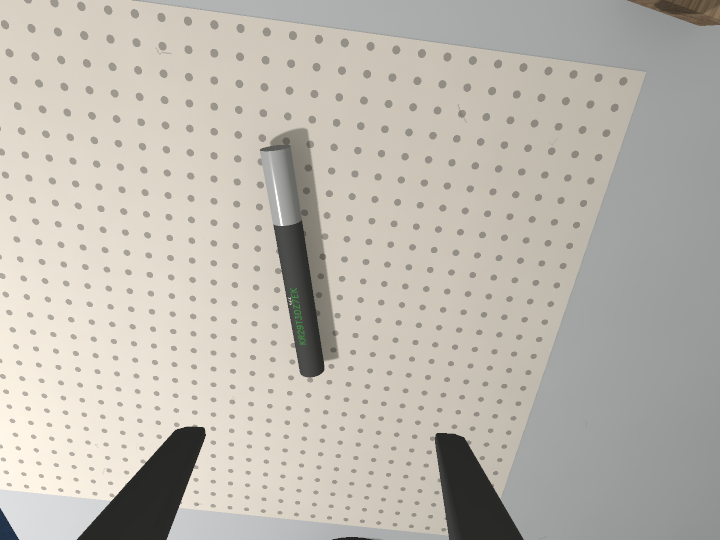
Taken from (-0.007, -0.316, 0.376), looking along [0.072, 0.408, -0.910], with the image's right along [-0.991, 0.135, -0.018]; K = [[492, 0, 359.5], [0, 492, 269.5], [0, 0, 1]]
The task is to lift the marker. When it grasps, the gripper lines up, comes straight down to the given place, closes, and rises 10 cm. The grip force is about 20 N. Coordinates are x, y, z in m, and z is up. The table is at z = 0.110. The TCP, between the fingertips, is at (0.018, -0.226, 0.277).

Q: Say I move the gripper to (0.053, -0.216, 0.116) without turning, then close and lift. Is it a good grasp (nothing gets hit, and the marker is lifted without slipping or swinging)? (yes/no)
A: yes

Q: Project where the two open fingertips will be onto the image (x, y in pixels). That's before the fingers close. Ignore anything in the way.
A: (236, 250) and (340, 253)

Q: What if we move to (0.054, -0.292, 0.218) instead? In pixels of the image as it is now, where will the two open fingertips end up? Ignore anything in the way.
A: (100, 154) and (286, 158)

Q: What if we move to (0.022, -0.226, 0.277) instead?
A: (190, 433) and (420, 439)

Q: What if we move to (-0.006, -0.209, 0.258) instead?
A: (314, 423) and (509, 428)

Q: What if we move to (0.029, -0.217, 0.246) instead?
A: (208, 387) and (391, 392)

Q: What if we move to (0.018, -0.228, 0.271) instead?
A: (210, 411) and (431, 417)
